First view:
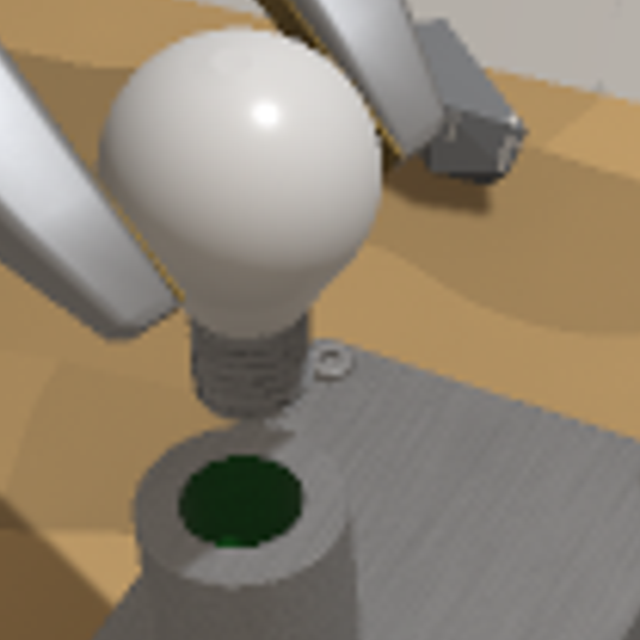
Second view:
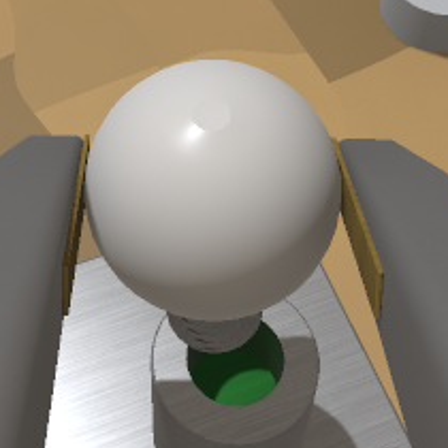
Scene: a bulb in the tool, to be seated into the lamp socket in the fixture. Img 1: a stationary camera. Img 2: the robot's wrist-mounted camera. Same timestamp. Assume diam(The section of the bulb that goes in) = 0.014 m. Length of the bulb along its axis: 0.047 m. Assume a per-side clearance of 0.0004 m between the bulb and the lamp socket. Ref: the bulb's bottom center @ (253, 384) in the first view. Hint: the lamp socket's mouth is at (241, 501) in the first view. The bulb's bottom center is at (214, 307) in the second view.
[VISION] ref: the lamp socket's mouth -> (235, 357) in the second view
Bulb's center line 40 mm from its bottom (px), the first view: (236, 113)
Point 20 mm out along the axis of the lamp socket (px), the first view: (228, 382)
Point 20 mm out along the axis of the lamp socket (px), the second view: (241, 296)
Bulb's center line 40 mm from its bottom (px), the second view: (211, 149)
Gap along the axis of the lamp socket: 17 mm
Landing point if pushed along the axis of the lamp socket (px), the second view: (211, 358)
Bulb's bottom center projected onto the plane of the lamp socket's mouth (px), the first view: (263, 484)

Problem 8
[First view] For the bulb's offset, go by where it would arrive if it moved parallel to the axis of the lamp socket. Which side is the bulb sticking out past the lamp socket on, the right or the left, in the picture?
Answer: right

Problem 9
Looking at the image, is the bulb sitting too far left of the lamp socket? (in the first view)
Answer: No
